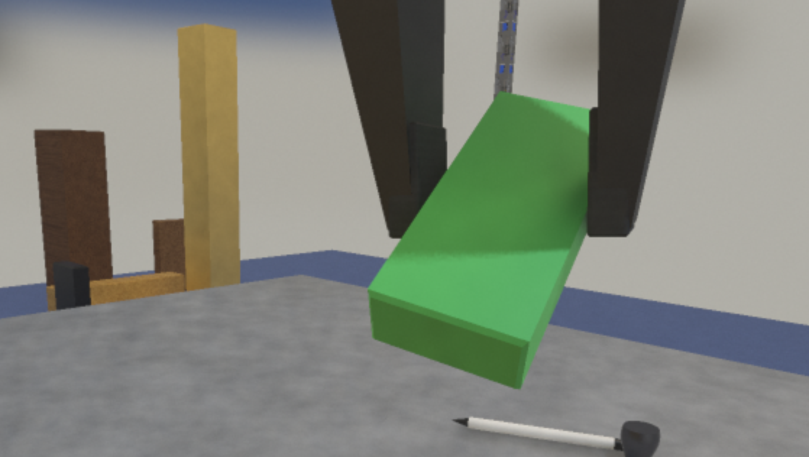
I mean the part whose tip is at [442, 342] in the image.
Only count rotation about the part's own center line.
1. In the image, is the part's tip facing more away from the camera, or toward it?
Toward

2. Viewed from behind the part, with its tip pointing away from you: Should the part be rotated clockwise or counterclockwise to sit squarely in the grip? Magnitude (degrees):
13 degrees clockwise

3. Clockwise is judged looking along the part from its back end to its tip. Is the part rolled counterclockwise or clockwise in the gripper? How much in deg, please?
13 degrees counterclockwise
